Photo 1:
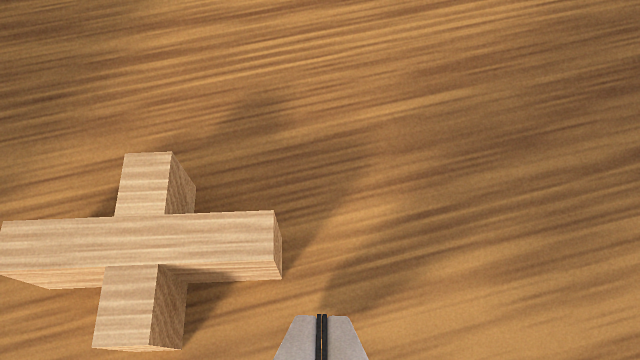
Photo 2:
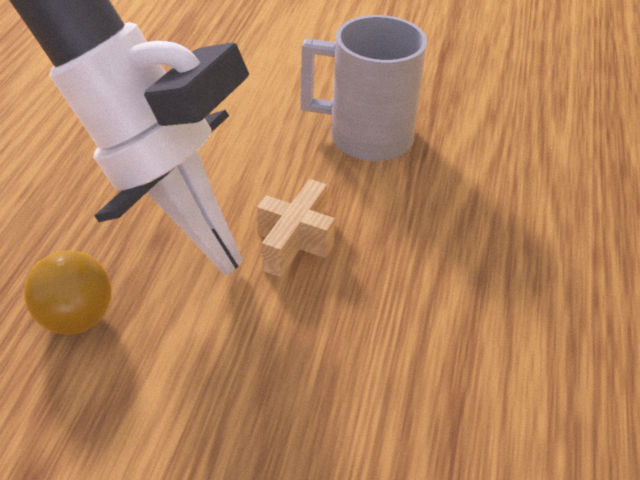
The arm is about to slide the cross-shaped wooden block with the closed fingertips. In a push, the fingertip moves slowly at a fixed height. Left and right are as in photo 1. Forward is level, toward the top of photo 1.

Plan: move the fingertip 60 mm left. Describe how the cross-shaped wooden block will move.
It slides, and turns clockwise by about 35° (seen from above).
